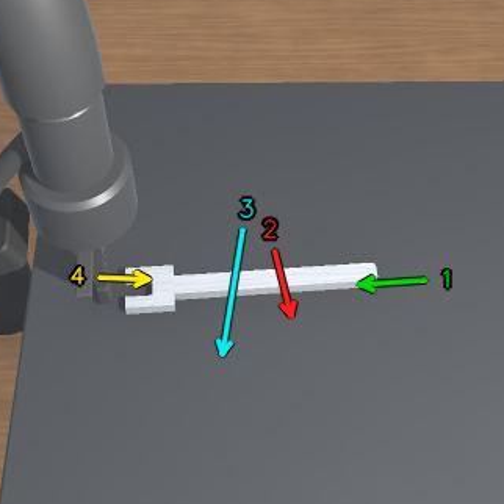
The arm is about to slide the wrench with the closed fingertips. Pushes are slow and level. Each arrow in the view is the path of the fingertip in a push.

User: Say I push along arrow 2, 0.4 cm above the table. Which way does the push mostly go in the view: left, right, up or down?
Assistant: down

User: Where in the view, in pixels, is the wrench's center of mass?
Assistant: [240, 283]

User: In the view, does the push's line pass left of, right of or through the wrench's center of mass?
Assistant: Right of it

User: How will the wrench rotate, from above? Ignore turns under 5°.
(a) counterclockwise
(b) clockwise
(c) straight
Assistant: b
